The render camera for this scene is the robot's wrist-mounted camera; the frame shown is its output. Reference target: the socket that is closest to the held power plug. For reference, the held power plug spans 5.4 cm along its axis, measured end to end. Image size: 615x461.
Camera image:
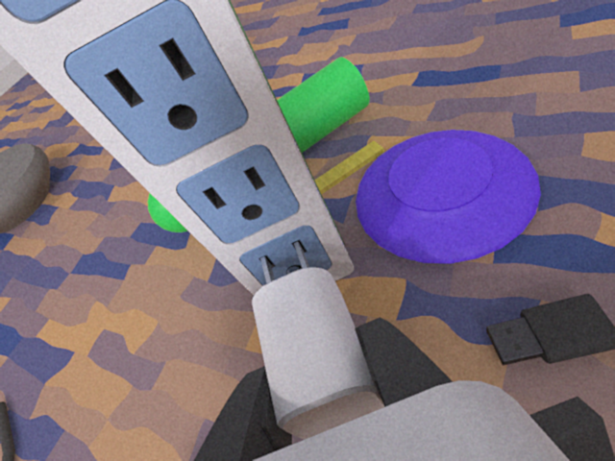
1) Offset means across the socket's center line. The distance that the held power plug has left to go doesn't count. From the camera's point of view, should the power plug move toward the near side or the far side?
Toward the far side.
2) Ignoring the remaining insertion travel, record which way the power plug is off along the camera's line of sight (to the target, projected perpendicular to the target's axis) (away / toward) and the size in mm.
Toward, 0.9 mm
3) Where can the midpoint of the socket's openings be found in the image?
(288, 262)
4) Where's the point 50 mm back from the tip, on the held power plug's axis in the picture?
(331, 401)
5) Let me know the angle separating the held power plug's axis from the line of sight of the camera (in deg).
53°
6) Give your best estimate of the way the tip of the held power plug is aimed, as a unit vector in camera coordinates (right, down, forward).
[-0.27, -0.70, 0.66]
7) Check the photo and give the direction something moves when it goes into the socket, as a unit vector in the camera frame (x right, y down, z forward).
[-0.27, -0.70, 0.66]
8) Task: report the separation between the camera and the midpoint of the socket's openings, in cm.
13.3 cm
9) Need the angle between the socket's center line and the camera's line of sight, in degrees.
53°
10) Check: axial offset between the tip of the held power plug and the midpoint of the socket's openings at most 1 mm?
yes
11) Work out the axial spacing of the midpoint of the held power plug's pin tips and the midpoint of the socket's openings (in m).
0.0001 m
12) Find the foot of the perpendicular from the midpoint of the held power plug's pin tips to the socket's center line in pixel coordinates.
(288, 262)
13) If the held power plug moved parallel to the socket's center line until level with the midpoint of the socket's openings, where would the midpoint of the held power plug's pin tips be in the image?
(287, 261)
